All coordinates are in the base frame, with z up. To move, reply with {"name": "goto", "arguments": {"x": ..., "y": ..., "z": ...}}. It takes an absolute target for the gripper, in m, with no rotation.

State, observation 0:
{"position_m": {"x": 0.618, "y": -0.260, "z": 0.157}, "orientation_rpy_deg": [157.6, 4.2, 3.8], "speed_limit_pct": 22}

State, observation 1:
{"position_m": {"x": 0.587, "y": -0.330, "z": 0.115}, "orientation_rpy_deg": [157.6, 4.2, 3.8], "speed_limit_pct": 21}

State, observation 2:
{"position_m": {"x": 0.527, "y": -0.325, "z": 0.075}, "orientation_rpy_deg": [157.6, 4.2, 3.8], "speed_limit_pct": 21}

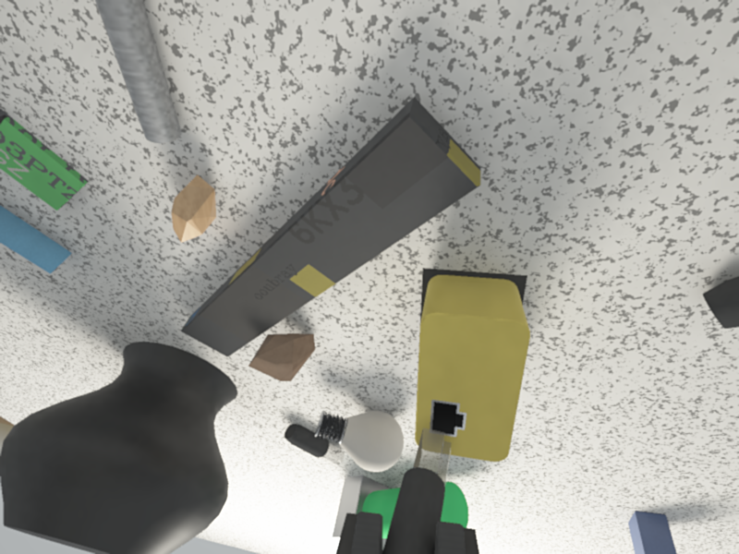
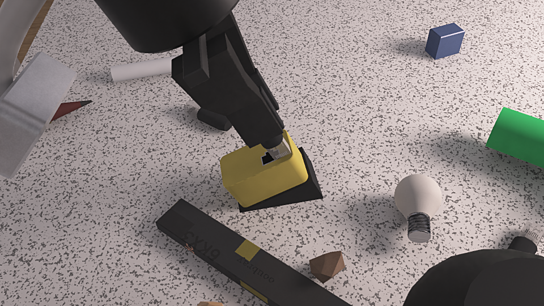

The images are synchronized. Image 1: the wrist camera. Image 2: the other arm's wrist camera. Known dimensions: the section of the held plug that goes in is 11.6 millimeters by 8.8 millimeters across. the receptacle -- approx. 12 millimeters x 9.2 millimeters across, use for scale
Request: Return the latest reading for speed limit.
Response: 21%

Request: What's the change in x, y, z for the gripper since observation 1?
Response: {"x": -0.060, "y": 0.005, "z": -0.040}

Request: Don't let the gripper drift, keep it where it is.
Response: {"name": "goto", "arguments": {"x": 0.527, "y": -0.325, "z": 0.075}}
